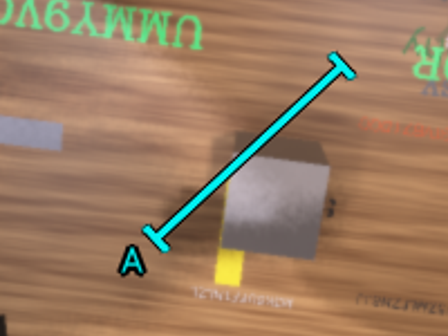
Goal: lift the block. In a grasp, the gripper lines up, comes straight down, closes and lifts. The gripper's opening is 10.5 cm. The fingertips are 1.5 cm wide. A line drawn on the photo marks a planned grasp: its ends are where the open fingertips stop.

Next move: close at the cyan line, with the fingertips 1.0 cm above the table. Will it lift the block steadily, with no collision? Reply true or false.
false
